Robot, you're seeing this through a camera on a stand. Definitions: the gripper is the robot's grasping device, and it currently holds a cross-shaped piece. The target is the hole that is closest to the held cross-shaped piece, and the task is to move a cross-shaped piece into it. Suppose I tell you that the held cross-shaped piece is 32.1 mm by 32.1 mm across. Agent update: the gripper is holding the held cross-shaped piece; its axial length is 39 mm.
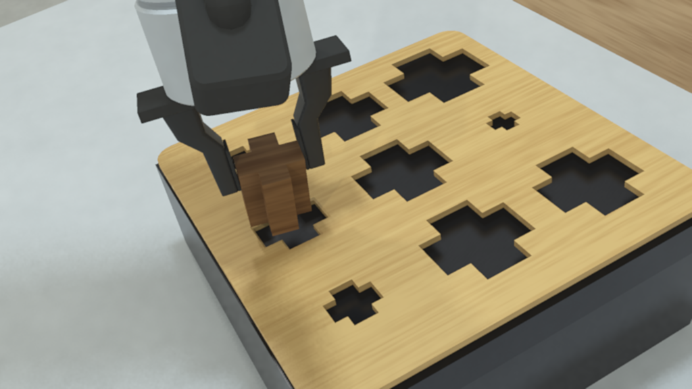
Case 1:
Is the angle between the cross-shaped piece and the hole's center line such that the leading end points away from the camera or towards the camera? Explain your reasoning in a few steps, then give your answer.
If it were straight, the cross-shaped piece would be seen about 51° from end-on
It's seen about 40° from end-on
Its tail end leans 51 - 40 = 11° towards the camera, so its leading end points away from the camera
Answer: away
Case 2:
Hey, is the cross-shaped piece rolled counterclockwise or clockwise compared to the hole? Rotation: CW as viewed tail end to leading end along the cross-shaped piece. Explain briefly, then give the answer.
Across its leading end, its midline runs from (247, 217) to (308, 201)
Matched to the hole, that would run from (250, 222) to (305, 196)
So it's rolled about 12° clockwise
Answer: clockwise
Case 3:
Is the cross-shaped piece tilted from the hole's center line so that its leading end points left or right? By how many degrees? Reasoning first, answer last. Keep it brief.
Leading end at (278, 209)
30 mm back along its center line: (270, 170)
If it were straight, that would be at (265, 163)
The difference has a component of 3.7 px right
At about 2.06 px/mm, that's 3.7 / 2.06 = 1.8 mm
Its tail end leans asin(1.8 / 30) = 3° that way, so its leading end points left
Answer: 3 deg left
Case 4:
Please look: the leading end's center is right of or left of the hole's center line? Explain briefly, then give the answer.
Leading end at (278, 209), hole at (290, 221)
Gap along the axis ≈ 8.6 mm
Pushed straight in, it lands at (281, 221)
Its miss has a component of 8.0 px left
Scale that way ≈ 1.92 px/mm
Offset = 8.0 / 1.92 = 4.2 mm
Answer: left
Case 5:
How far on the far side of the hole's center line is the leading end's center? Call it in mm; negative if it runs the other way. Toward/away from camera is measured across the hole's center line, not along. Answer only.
2.1
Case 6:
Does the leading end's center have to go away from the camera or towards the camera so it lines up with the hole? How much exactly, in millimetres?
2.1 mm towards
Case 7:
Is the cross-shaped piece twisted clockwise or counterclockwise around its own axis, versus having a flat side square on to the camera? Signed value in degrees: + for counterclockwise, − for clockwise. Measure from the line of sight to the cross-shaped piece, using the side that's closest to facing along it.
6
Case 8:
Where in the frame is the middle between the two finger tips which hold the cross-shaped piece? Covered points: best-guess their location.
(272, 174)
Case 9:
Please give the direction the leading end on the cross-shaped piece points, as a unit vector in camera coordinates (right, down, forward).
[0.05, 0.64, 0.76]
